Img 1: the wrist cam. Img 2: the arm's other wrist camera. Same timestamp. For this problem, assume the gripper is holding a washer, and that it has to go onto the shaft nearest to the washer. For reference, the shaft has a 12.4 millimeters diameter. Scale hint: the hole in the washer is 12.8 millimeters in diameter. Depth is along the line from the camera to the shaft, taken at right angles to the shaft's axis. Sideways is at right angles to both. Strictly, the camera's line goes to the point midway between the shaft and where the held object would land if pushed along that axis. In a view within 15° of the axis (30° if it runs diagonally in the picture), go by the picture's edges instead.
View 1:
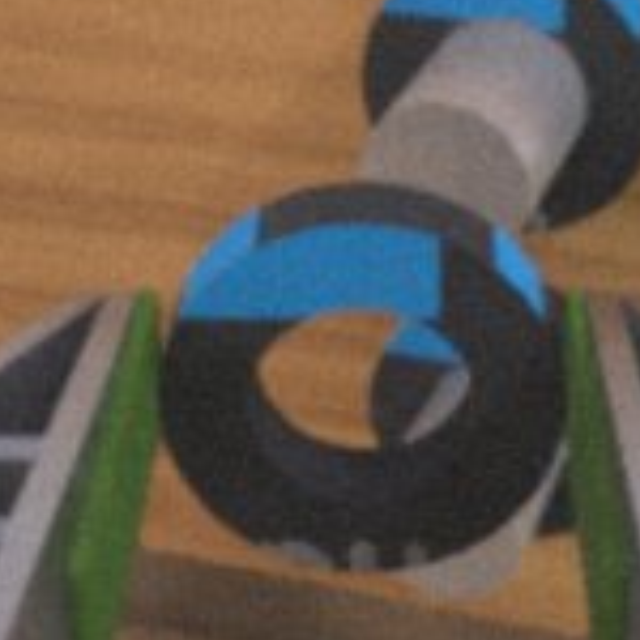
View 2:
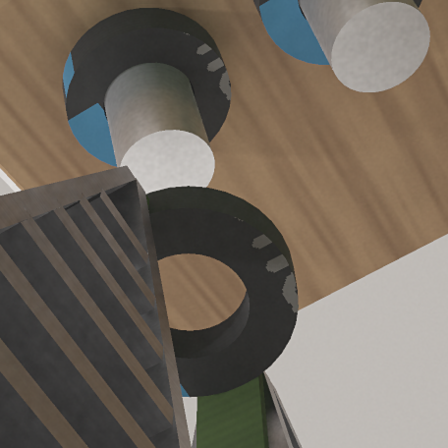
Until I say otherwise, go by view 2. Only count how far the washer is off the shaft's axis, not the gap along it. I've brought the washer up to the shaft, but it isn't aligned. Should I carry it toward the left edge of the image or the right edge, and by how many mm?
The right edge, 0.8 mm

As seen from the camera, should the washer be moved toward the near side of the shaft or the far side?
far

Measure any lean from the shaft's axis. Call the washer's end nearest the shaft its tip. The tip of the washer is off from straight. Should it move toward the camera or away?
toward

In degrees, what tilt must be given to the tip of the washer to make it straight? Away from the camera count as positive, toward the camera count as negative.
-17°

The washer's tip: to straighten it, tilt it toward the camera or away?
Toward, by 17°.

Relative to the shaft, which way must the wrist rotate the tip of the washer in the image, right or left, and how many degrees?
Left, 8 degrees

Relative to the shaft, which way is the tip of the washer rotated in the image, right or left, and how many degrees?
Right, 8 degrees
